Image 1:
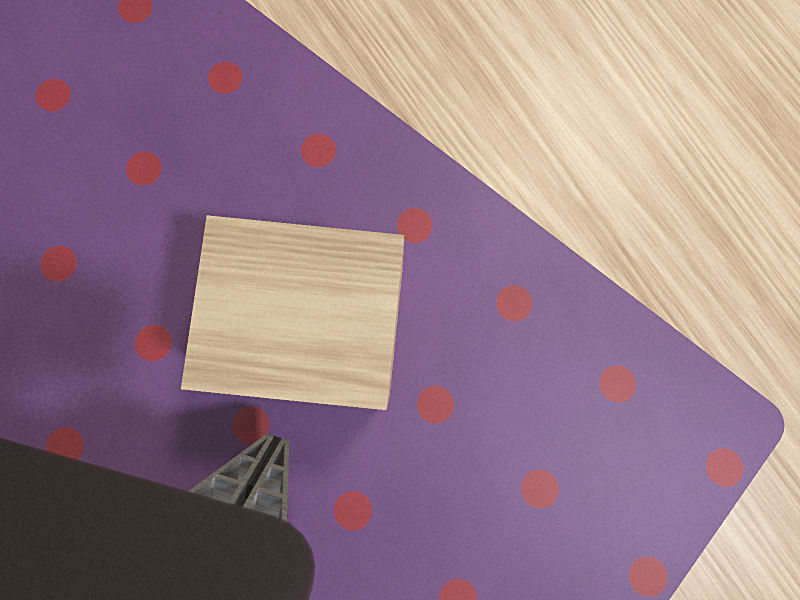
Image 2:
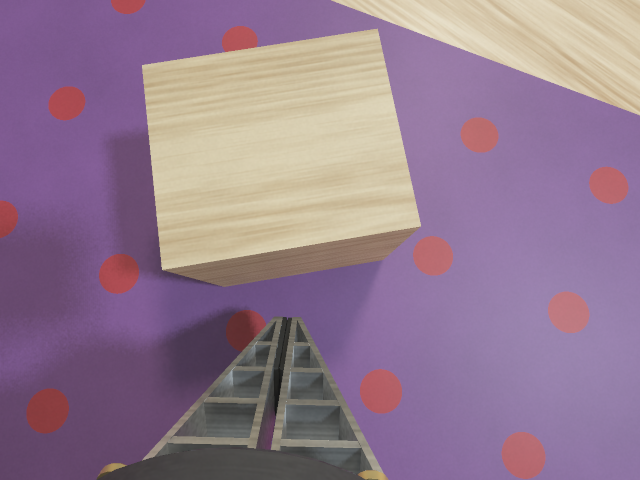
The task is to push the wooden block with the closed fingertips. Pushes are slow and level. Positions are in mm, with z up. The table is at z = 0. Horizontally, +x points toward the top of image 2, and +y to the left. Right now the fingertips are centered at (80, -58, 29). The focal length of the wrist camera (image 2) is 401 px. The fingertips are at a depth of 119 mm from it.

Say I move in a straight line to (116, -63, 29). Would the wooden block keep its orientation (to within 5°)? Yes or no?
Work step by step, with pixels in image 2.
The push goes from (287, 338) to (307, 219).
In image 2, it goes mostly up.
The center of mass is at (286, 182).
The push's line passes right of the center of mass.
Pushing up, right of the center of mass, turns it counterclockwise.
Answer: No

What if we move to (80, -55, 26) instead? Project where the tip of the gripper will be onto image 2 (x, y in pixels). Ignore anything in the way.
(279, 337)
